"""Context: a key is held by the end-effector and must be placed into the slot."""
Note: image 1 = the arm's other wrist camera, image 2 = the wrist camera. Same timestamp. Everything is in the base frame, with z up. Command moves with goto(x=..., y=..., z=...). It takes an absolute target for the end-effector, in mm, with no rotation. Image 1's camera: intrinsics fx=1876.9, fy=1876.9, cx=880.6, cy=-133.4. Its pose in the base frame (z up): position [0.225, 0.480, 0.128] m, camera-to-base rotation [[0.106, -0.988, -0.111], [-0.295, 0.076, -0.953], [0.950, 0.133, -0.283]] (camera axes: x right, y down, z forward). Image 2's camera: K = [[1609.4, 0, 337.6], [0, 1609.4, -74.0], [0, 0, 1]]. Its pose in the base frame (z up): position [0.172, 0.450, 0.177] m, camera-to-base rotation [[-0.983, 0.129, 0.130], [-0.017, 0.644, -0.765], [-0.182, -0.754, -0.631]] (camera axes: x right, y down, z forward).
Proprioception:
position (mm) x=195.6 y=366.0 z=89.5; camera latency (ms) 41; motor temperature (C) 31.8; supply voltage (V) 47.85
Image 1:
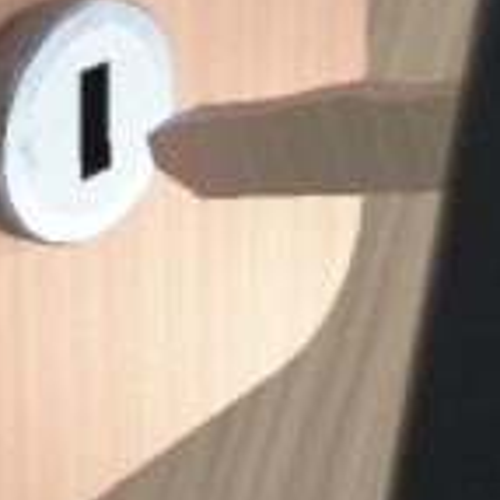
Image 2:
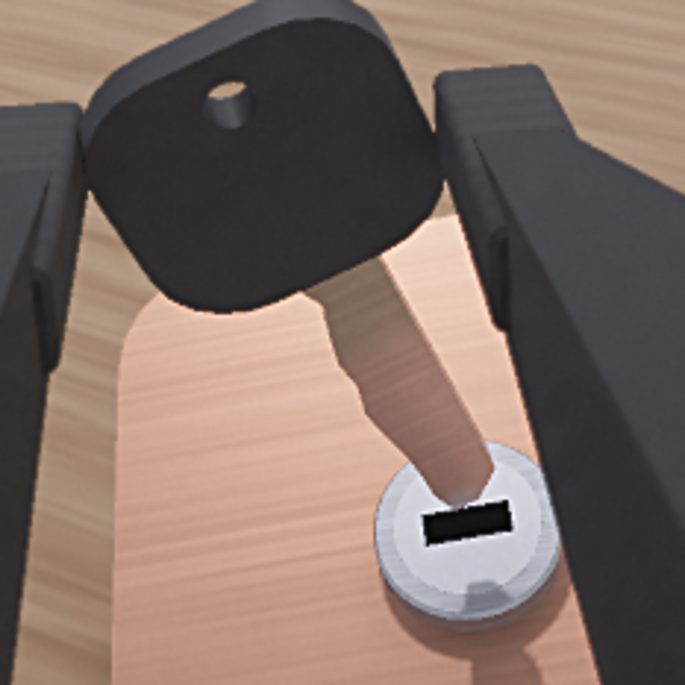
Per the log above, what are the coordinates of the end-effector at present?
x=195.6 y=366.0 z=89.5

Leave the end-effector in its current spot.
goto(x=195.6, y=366.0, z=89.5)
